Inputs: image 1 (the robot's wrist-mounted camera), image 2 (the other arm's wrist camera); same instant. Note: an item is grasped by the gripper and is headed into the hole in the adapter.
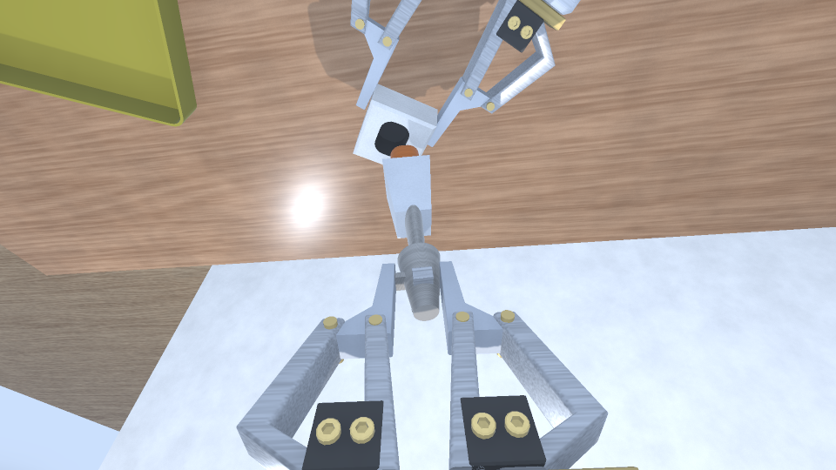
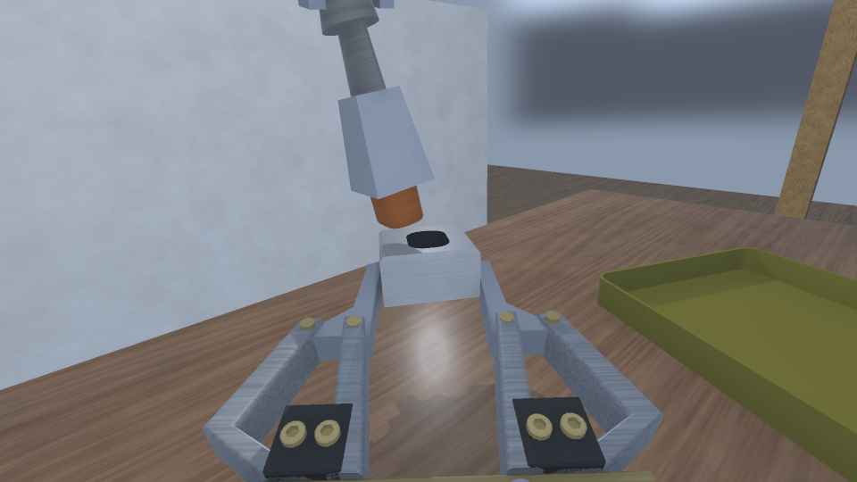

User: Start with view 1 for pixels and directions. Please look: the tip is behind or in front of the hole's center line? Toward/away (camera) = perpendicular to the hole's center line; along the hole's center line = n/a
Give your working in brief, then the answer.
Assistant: View 1: tip at (404, 160), hole at (391, 139)
View 2: tip at (400, 219), hole at (427, 238)
Let g be the gap along the axis, d the offset away from view 1's camera, and s the offset to the right in view 1
s ≈ 9.3 mm
In view 1 it looks 9.4 mm out along the axis: 0.57 g + 0.82 d - 0.03 s = 9.4
In view 2 it looks 8.7 mm out along the axis: 0.95 g + 0.3 d - 0.1 s = 8.7
Solving: g = 8.2 mm, d = 6.1 mm
Answer: behind
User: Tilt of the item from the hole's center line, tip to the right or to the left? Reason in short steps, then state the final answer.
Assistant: Tip at (404, 160)
50 mm back along its center line: (413, 224)
If it were straight, that would be at (395, 223)
The difference has a component of 17.9 px to the right
At about 2.08 px/mm, that's 17.9 / 2.08 = 8.6 mm
Its tail end leans asin(8.6 / 50) = 10° that way, so its tip points to the left
Answer: left
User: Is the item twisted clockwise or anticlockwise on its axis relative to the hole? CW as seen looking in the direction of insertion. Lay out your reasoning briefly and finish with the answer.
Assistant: Across its tip, its midline runs from (391, 161) to (417, 159)
Matched to the hole, that would run from (392, 156) to (416, 163)
So it's rolled about 24° anticlockwise
Answer: anticlockwise
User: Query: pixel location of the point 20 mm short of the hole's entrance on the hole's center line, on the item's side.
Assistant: (387, 161)
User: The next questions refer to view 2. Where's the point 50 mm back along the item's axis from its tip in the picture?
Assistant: (367, 92)
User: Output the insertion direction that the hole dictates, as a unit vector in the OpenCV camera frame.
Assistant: [0.05, 0.95, 0.32]
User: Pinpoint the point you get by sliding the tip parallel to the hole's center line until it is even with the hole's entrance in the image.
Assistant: (401, 238)
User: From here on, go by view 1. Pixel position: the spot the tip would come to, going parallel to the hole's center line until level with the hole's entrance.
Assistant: (406, 151)
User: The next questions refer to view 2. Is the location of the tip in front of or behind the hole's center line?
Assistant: behind
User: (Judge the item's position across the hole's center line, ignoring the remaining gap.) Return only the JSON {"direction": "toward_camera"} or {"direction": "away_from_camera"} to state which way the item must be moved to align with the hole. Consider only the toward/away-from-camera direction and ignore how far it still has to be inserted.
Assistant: {"direction": "toward_camera"}
